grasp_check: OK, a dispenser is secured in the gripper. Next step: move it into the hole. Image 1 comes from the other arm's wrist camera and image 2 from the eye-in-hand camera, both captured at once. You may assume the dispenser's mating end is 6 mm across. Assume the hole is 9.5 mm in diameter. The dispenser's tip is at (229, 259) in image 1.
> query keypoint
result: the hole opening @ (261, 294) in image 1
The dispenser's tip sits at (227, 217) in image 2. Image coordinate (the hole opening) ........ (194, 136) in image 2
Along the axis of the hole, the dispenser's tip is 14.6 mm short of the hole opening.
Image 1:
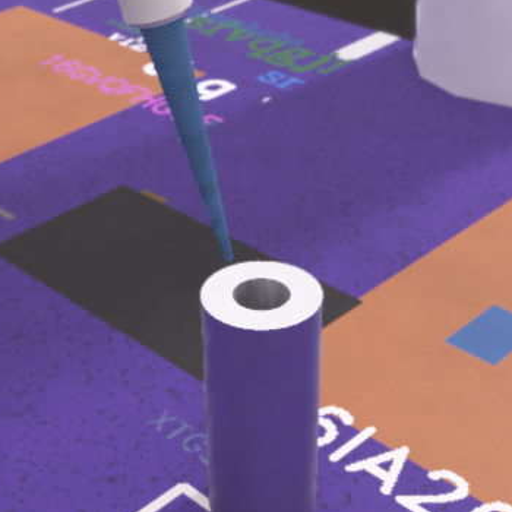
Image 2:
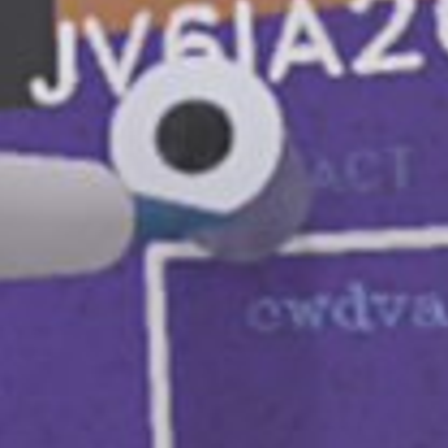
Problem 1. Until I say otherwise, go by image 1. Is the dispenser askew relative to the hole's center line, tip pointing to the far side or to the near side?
Near side
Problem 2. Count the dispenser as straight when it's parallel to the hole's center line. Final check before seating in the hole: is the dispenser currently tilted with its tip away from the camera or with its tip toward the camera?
It is tilted with its tip 3° toward the camera.
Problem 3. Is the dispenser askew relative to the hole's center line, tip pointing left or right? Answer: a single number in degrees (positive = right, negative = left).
13
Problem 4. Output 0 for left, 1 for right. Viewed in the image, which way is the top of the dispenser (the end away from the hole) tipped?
0
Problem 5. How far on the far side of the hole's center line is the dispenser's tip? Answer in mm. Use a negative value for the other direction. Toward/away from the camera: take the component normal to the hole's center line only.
-12.2
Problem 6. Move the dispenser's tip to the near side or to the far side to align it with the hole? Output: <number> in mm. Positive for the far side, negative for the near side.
12.2
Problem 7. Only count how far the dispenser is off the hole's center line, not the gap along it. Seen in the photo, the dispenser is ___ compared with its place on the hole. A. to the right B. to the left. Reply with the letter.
B
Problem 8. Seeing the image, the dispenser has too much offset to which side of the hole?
The left
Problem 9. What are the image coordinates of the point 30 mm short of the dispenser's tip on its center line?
(175, 70)
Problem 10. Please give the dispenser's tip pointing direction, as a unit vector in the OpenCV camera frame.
[0.27, 0.84, 0.47]
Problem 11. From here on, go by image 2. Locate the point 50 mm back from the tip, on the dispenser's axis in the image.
(21, 216)
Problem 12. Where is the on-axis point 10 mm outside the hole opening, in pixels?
(180, 119)
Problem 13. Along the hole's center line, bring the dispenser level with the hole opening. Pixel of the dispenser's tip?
(243, 235)
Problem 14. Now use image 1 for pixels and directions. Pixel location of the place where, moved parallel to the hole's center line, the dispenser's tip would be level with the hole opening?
(230, 339)
